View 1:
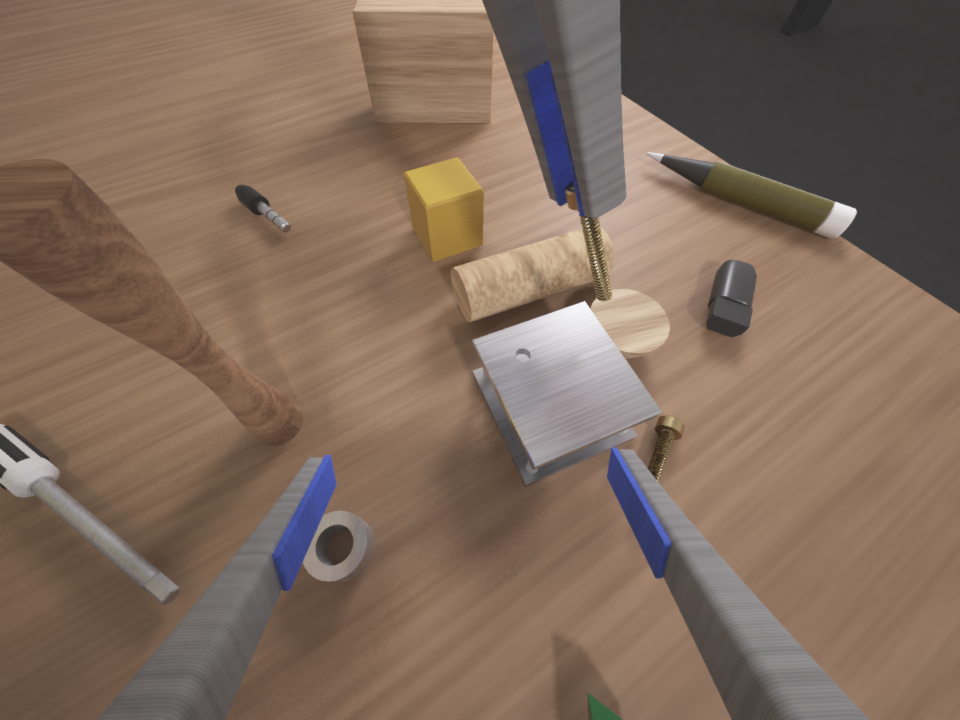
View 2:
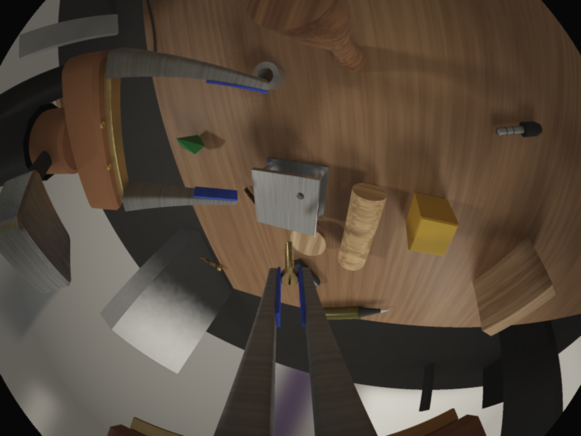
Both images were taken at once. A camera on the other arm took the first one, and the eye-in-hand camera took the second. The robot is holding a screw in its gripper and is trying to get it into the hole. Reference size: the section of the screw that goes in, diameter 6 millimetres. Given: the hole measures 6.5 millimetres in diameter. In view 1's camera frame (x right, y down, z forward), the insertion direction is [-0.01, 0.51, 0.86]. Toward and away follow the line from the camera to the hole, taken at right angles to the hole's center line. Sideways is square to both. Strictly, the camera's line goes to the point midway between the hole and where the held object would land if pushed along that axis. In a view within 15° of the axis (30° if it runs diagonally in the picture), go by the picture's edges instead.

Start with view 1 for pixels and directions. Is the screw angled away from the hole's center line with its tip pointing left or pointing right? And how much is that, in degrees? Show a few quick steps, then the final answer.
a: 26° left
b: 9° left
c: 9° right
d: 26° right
Tip at [604, 297]
30 mm back along its center line: [591, 227]
If it were straight, that would be at [631, 236]
The difference has a component of 40.7 px left
At about 3.14 px/mm, that's 40.7 / 3.14 = 13.0 mm
Its back end leans asin(13.0 / 30) = 26° that way, so its tip points right
Answer: d
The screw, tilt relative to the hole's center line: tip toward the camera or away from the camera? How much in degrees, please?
7° toward
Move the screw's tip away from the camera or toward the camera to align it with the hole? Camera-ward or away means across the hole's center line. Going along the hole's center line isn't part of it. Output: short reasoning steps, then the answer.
View 1: tip at [604, 297], hole at [522, 354]
View 2: tip at [288, 243], hole at [300, 196]
Let g be the gap along the axis, d the offset away from view 1's camera, and s the offset to the right in view 1
s ≈ 23.6 mm
In view 1 it looks 27.9 mm out along the axis: 0.53 g + 0.84 d - 0.11 s = 27.9
In view 2 it looks 14.5 mm across the axis (right is positive): 0.96 d - 0.27 s = 14.5
Solving: g = 23.1 mm, d = 21.7 mm
Answer: toward
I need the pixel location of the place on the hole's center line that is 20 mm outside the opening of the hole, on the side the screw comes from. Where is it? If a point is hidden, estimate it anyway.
[528, 327]
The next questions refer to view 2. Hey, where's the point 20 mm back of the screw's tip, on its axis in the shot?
[289, 257]
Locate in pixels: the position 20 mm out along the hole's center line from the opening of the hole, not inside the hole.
[291, 209]
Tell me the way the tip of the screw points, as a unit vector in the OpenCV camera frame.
[-0.03, -0.40, 0.92]
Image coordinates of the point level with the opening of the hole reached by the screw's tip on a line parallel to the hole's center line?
[298, 226]
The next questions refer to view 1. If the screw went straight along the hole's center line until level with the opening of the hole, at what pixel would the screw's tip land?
[589, 331]
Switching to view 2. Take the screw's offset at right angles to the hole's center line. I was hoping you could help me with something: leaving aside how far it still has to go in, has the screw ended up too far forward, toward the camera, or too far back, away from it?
back
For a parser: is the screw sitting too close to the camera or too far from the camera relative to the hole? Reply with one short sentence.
It is too far from the camera.
